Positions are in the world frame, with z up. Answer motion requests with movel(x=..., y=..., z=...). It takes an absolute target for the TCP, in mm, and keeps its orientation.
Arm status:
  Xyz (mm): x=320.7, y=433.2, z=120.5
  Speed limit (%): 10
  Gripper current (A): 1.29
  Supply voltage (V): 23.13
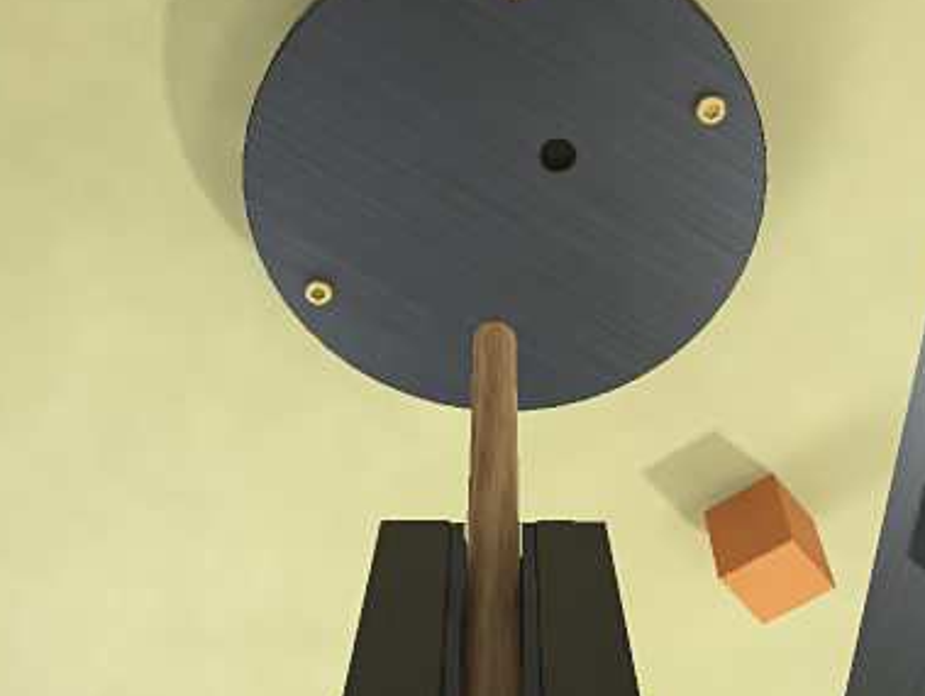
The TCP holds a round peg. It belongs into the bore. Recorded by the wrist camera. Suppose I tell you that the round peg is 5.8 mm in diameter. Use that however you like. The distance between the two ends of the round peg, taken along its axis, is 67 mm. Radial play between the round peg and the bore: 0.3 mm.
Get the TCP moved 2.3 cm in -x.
movel(x=297.7, y=433.2, z=120.5)
